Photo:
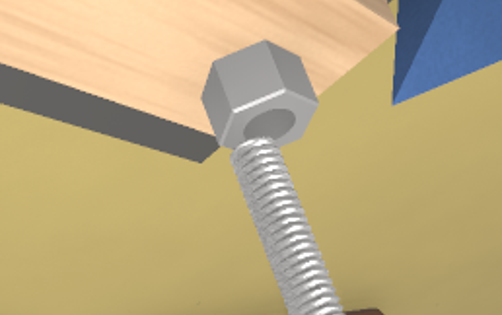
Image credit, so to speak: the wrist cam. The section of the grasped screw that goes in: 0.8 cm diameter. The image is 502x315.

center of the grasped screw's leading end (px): (253, 150)
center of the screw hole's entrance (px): (269, 126)
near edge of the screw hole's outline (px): (264, 111)
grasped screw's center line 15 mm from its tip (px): (286, 235)
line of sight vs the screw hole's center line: 59°
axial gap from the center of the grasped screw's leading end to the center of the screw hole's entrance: 2.7 mm
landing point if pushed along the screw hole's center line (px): (247, 136)
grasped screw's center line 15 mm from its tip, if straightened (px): (286, 235)
